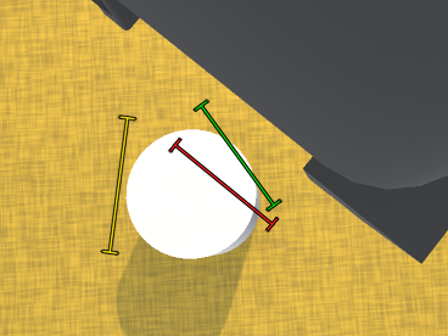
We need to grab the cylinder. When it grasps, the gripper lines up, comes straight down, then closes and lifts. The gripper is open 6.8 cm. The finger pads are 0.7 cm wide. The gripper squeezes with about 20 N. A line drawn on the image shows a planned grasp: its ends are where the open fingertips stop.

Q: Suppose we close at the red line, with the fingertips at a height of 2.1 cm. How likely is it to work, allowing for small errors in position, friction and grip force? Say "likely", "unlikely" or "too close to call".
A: likely
